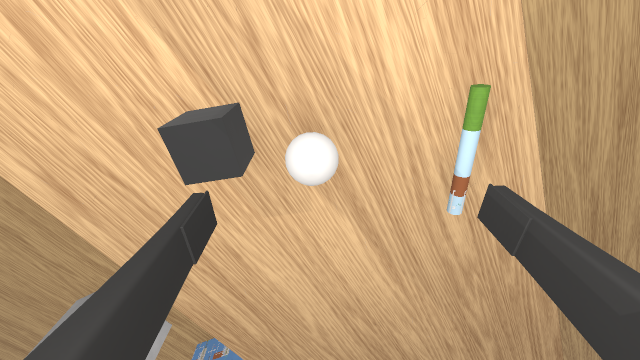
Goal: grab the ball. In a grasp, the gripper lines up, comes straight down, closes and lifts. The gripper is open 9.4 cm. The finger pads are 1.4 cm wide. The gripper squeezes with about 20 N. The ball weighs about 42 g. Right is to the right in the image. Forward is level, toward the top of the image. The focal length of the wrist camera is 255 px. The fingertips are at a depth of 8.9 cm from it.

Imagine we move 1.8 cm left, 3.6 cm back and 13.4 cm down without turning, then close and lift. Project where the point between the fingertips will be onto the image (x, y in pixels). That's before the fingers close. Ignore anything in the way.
(308, 150)

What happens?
It slips out of the fingers as they lift.
